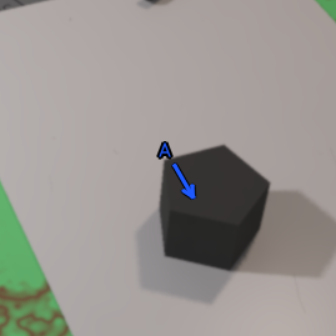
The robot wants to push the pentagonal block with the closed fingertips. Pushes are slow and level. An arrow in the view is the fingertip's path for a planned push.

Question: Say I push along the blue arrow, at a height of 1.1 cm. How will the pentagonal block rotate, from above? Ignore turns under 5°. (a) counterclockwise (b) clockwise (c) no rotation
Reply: c
